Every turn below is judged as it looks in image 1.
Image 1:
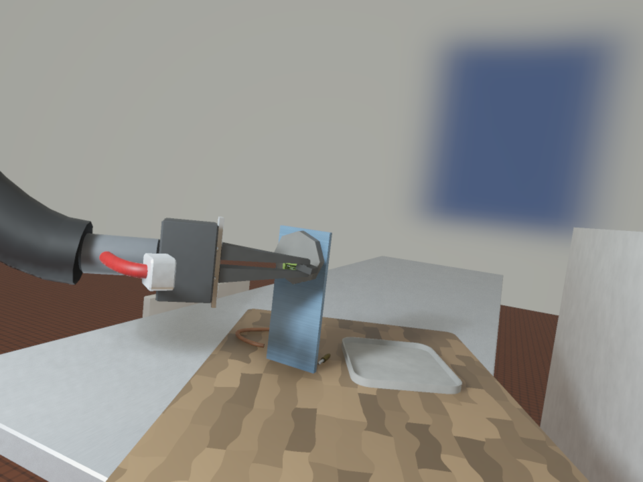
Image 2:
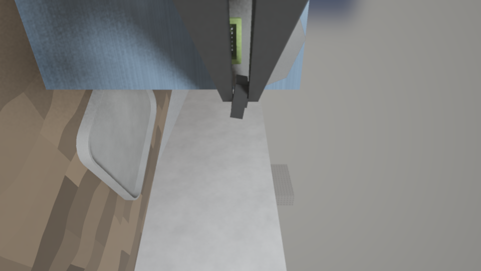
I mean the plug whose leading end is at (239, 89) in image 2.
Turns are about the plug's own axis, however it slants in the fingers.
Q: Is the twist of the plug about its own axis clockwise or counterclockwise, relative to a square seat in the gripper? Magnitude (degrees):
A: clockwise, 10°
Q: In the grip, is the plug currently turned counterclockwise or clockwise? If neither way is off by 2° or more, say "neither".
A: clockwise
